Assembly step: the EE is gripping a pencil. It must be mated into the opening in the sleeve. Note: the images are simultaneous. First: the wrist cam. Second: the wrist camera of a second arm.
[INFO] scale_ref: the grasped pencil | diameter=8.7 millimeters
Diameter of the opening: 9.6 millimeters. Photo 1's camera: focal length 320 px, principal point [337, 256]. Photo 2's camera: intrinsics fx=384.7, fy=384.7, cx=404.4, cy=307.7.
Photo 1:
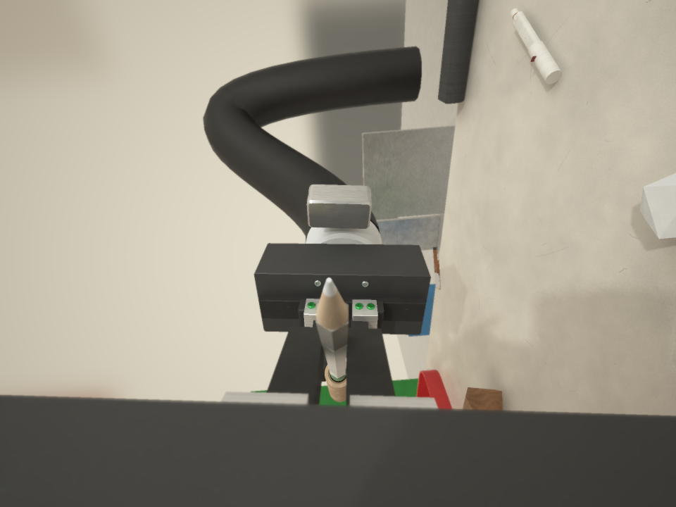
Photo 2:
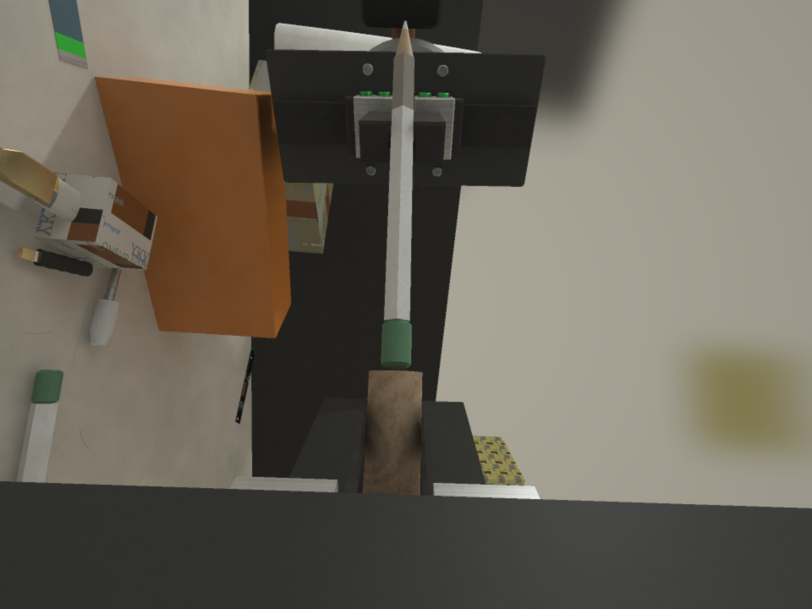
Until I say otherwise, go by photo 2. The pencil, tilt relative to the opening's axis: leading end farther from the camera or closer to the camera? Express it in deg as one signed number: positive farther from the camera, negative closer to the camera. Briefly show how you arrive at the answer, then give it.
Leading end at [395, 367]
50 mm back along its center line: [400, 213]
If it were straight, that would be at [401, 207]
The difference has a component of 5.6 px farther from the camera
At about 1.45 px/mm, that's 5.6 / 1.45 = 3.9 mm
Its rear end leans asin(3.9 / 50) = 4° that way, so its leading end points closer to the camera
=> -4
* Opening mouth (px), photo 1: [338, 373]
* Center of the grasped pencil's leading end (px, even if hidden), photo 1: [338, 372]
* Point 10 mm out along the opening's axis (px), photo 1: [337, 369]
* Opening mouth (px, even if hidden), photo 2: [395, 372]
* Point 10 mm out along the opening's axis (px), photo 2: [396, 337]
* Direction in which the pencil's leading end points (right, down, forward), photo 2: [-0.02, 0.96, -0.29]
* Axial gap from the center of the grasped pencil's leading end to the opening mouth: 1.3 mm
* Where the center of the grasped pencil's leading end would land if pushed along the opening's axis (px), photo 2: [395, 372]
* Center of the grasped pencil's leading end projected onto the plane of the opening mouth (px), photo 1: [338, 373]
